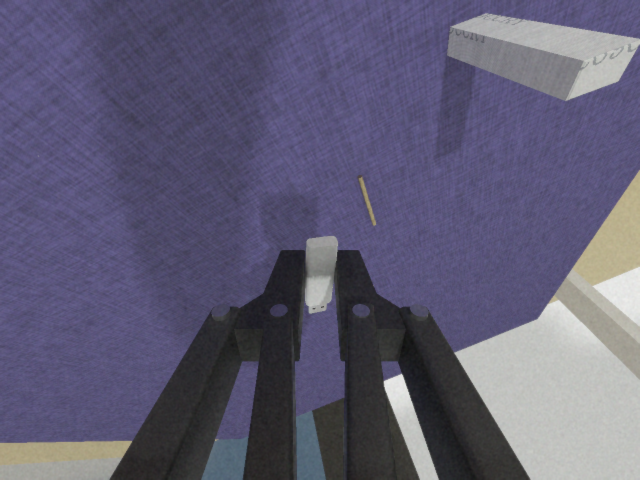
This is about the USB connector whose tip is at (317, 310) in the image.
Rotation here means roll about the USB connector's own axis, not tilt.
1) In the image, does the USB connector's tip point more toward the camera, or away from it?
away
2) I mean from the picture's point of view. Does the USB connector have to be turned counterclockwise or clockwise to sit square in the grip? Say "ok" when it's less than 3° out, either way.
clockwise
